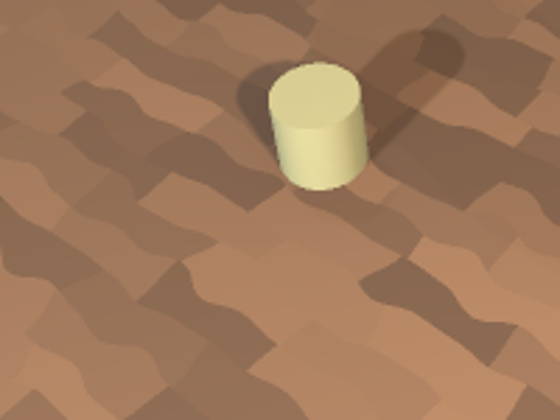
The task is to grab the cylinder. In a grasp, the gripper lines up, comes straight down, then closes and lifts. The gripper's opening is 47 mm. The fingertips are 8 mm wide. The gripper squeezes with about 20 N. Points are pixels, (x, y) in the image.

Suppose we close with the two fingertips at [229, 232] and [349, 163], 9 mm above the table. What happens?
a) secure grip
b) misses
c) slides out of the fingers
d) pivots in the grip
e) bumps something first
e
